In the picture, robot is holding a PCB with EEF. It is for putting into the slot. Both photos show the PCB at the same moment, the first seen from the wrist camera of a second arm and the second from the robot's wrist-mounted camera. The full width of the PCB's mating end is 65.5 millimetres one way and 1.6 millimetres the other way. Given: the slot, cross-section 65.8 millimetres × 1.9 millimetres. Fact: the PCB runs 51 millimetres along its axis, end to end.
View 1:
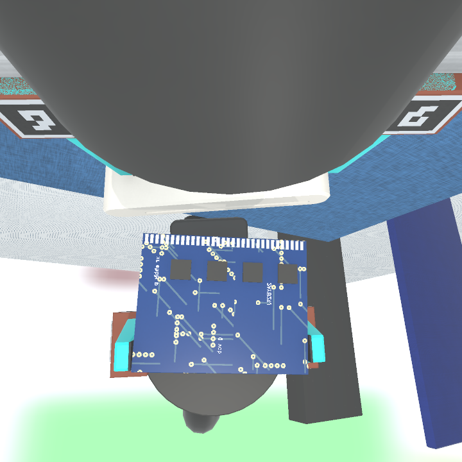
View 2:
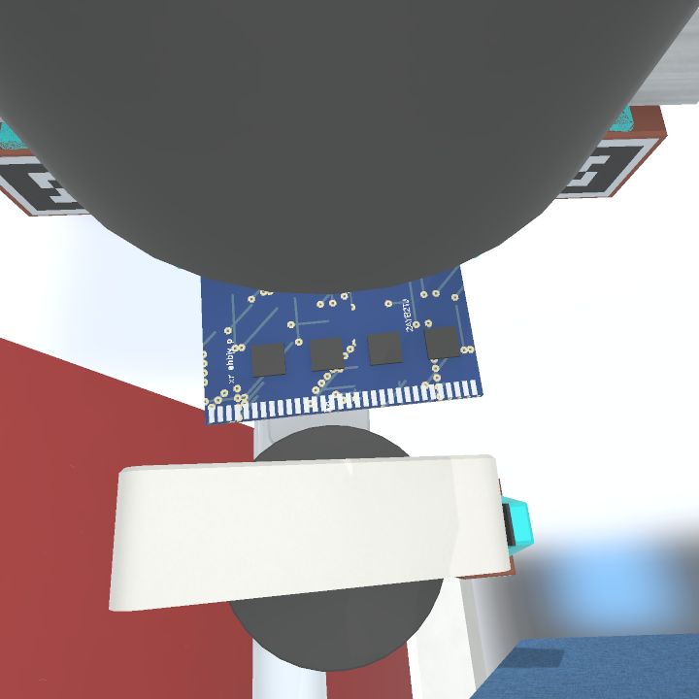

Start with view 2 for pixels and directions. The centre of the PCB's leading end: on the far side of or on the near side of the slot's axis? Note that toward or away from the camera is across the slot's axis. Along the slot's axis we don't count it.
Near side
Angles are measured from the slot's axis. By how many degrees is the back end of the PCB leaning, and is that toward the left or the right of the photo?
3.1°, toward the left.
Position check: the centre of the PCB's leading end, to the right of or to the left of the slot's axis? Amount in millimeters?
1.1 mm right
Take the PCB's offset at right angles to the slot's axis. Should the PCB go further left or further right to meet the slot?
left
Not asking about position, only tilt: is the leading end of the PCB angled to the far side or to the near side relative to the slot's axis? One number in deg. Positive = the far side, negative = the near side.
1.4
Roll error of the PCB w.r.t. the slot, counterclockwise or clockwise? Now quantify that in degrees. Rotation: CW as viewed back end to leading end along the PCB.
14.5 deg clockwise
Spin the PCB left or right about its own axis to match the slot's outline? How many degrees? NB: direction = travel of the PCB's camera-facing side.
14.5 deg right
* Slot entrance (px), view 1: (224, 207)
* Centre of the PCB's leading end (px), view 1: (226, 237)
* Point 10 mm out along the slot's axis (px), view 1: (224, 232)
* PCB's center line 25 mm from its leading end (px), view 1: (224, 300)
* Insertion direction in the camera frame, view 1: [-0.02, -0.97, 0.22]
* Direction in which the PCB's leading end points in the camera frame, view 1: [0.03, -0.98, 0.21]
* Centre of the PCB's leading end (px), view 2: (346, 410)
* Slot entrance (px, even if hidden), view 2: (344, 460)
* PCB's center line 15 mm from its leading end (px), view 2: (339, 349)
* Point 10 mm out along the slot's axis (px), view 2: (342, 418)
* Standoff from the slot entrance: 11.1 mm
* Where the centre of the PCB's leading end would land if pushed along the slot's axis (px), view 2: (349, 458)
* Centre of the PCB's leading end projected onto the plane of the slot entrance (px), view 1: (225, 210)
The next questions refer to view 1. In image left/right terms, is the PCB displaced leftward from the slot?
No
